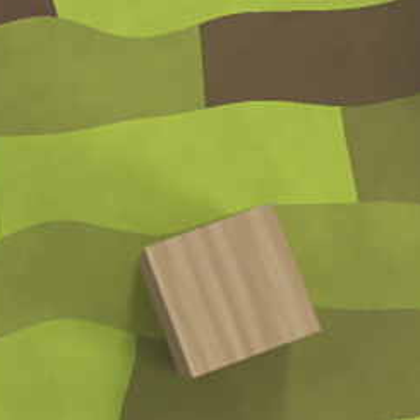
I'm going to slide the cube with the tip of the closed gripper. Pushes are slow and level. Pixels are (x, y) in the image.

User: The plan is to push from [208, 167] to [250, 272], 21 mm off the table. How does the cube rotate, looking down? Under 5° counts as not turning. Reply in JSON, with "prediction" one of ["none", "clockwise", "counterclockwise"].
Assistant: {"prediction": "clockwise"}
